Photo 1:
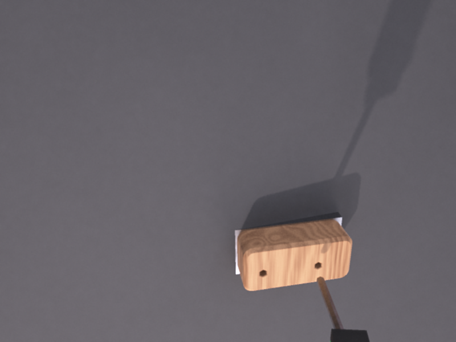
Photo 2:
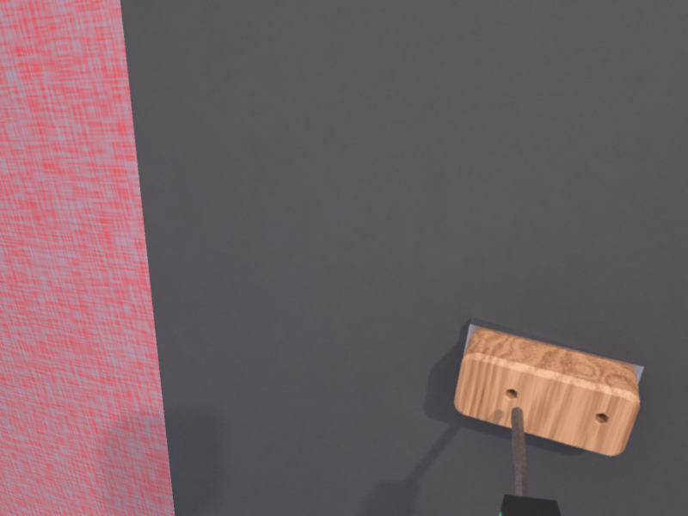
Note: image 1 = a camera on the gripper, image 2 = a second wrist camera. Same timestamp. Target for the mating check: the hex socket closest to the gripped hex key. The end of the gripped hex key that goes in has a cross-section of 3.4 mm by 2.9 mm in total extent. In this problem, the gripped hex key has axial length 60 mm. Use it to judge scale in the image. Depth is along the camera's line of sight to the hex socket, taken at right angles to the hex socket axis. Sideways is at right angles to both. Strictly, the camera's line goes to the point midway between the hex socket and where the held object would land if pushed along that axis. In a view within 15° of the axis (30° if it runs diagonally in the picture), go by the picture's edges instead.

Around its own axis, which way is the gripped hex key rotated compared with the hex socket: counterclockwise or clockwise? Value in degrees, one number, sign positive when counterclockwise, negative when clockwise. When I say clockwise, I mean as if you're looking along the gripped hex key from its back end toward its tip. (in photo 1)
0

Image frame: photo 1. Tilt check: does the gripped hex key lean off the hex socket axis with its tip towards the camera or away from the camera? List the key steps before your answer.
Tip at (320, 279)
20 mm back along its center line: (332, 312)
If it were straight, that would be at (339, 313)
The difference has a component of 4.0 px towards the camera
At about 1.84 px/mm, that's 4.0 / 1.84 = 2.2 mm
Its back end leans asin(2.2 / 20) = 6° that way, so its tip points away from the camera
Answer: away

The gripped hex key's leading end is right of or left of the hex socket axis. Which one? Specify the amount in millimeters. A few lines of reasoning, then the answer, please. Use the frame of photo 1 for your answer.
Tip at (320, 279), hex socket at (318, 265)
Gap along the axis ≈ 7.8 mm
Pushed straight in, it lands at (313, 267)
Its miss has a component of 5.3 px left
Scale that way ≈ 2.27 px/mm
Offset = 5.3 / 2.27 = 2.3 mm
Answer: 2.3 mm left
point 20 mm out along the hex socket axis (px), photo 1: (336, 297)
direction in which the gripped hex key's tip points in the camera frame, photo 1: [-0.04, -0.38, 0.92]
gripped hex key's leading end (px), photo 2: (516, 410)
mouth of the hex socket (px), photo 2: (511, 394)
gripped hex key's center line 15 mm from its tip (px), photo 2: (518, 450)
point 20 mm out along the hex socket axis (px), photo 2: (503, 438)
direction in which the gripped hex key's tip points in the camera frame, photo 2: [0.20, -0.45, 0.87]
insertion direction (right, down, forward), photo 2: [0.33, -0.38, 0.86]
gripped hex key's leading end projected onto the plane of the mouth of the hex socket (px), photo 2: (519, 394)
